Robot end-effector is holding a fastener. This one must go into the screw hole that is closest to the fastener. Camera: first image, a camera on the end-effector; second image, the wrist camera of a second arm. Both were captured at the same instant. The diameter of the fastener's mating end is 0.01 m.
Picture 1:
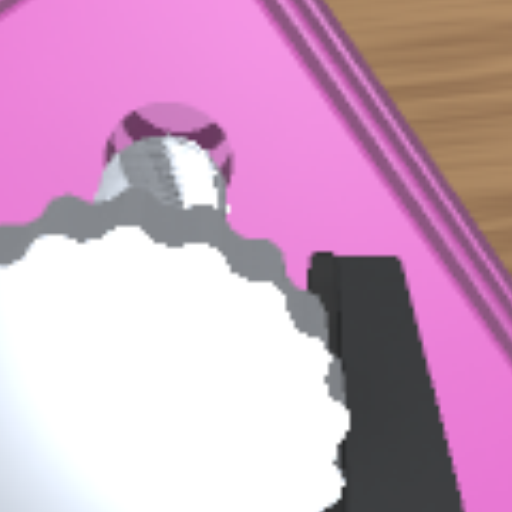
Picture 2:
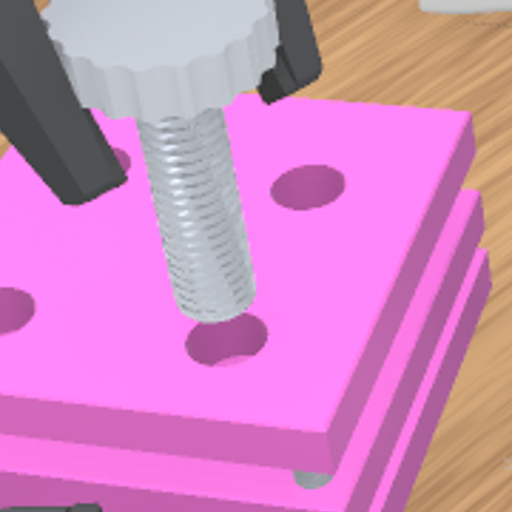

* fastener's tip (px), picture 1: x=163, y=196
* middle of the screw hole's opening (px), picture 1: x=168, y=162
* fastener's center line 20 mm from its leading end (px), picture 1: x=146, y=290
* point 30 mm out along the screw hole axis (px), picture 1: x=143, y=332
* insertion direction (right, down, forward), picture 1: [0.00, -0.34, 0.94]
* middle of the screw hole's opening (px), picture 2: x=226, y=338
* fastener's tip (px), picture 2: x=216, y=296
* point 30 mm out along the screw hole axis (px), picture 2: x=177, y=139
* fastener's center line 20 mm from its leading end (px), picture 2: x=190, y=168
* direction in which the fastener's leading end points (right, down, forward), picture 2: [0.01, 0.70, 0.71]
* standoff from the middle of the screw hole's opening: 6.8 mm
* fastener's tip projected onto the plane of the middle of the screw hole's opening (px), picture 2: x=226, y=338
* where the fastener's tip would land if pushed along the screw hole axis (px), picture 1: x=167, y=164
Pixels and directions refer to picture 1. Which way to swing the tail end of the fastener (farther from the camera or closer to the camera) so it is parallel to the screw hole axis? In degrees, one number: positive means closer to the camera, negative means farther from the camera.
-4
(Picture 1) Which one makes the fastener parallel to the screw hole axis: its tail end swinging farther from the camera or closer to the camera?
farther
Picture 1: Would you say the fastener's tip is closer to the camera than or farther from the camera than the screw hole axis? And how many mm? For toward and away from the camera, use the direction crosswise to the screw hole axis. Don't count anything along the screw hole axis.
0.1 mm farther
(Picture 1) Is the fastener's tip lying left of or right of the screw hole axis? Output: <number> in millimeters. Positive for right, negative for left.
0.0
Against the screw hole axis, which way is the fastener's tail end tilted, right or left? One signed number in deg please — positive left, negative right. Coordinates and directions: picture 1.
1
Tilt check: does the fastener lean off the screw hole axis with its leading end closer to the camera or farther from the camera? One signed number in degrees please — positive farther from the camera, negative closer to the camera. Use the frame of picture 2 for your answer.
4
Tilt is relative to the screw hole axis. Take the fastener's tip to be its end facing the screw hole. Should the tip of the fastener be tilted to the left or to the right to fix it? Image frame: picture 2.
The tip should be tilted to the right.
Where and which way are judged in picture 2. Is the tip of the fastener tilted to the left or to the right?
The tip is tilted to the left.
